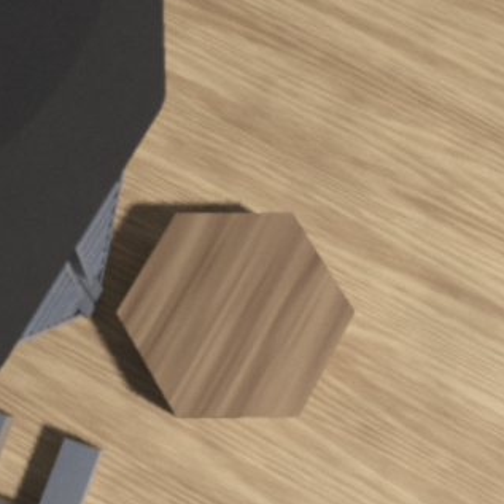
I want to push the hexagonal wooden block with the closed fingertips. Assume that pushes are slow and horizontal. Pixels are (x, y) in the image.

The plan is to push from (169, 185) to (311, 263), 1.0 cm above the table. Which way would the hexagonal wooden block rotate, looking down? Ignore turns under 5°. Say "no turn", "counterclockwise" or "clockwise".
clockwise
